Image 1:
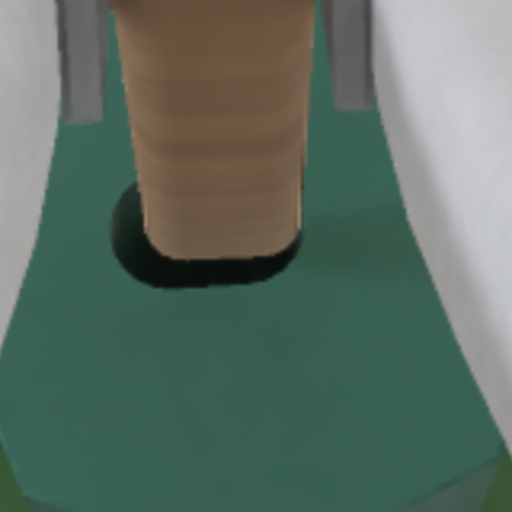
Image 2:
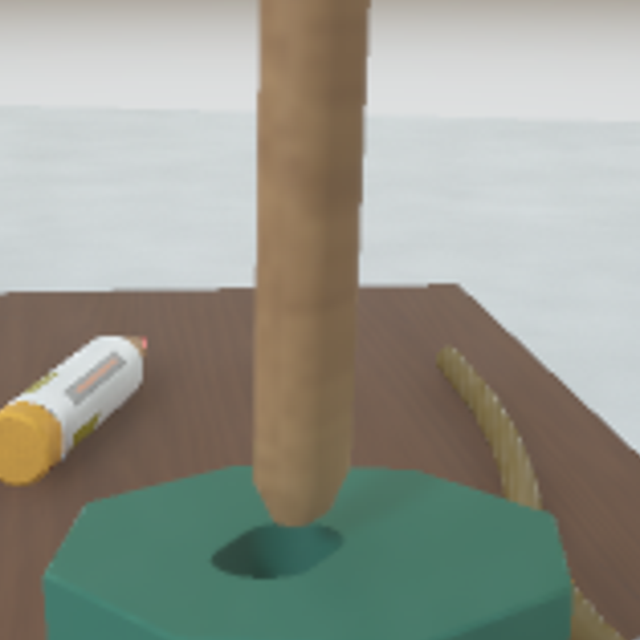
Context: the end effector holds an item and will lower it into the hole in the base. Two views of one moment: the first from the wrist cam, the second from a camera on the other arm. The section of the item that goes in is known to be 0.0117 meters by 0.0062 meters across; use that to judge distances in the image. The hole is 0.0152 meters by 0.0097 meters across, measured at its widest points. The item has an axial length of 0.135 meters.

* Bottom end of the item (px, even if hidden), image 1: [223, 233]
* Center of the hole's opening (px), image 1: [207, 226]
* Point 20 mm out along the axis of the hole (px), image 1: [202, 135]
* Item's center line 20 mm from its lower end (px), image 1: [220, 147]
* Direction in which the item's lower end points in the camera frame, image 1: [-0.04, 0.45, 0.89]
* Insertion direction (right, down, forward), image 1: [-0.04, 0.47, 0.88]
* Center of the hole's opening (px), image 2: [278, 549]
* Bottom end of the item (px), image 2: [301, 513]
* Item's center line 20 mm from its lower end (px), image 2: [307, 291]
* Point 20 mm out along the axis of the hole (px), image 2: [278, 330]
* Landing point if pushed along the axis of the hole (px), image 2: [301, 548]
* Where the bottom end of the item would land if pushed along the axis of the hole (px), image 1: [224, 246]
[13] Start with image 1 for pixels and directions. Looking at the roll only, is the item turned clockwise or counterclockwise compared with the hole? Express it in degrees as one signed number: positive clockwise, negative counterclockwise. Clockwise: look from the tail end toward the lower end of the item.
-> 1
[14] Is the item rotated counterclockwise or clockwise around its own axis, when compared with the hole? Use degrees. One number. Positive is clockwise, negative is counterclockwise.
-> 1
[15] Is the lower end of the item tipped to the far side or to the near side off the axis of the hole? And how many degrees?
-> 1 degree to the far side
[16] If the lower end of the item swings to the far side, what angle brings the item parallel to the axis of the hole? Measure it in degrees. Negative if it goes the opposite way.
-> -1
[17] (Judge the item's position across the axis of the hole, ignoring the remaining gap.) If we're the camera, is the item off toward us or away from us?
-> toward us
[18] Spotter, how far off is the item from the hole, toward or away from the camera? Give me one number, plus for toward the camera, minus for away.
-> +1.7 mm
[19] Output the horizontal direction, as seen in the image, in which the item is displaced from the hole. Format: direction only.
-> right
